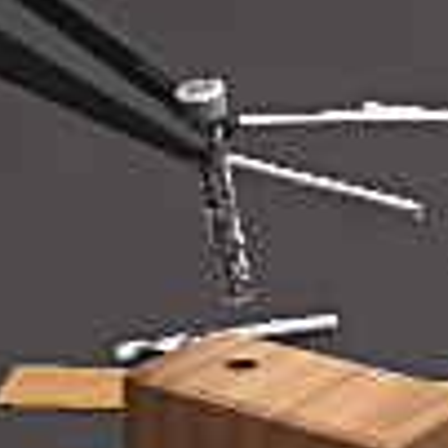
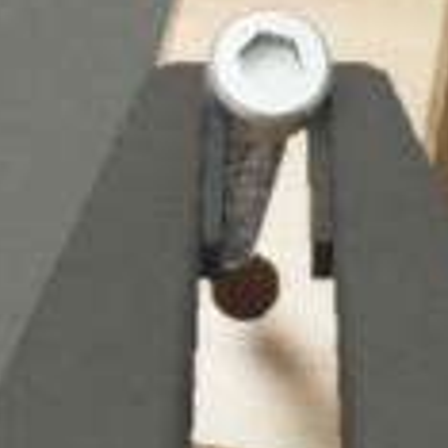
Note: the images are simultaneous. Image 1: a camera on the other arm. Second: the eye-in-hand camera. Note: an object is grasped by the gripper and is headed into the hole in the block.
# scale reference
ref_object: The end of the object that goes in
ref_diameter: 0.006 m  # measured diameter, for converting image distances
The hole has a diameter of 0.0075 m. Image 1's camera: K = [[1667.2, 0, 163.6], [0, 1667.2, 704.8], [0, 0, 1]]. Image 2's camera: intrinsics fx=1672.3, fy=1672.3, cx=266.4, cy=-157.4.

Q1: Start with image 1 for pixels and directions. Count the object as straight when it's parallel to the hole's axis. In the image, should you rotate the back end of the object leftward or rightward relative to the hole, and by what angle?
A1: Rightward, 10°
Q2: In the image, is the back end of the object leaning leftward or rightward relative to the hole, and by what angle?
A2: Leftward, 10°
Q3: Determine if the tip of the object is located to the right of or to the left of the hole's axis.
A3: Left
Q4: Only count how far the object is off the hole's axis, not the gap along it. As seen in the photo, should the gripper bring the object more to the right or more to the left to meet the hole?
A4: It should bring it more to the right.
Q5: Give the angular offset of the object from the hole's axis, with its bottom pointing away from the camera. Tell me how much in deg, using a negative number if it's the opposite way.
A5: 8
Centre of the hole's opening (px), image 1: (239, 364)
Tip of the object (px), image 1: (237, 298)
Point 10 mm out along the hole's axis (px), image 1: (240, 316)
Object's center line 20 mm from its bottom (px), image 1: (219, 202)
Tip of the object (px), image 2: (227, 238)
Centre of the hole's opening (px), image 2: (245, 286)
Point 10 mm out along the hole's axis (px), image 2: (233, 246)
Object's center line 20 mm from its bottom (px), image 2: (245, 165)
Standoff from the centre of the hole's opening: 14 mm
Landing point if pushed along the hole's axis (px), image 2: (244, 293)
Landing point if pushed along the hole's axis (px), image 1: (236, 364)
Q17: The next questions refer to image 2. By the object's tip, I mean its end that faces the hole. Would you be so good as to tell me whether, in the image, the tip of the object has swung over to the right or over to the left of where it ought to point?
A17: It has swung 10° over to the left.
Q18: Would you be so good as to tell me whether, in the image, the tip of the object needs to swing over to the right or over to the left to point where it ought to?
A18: It needs to swing 10° over to the right.
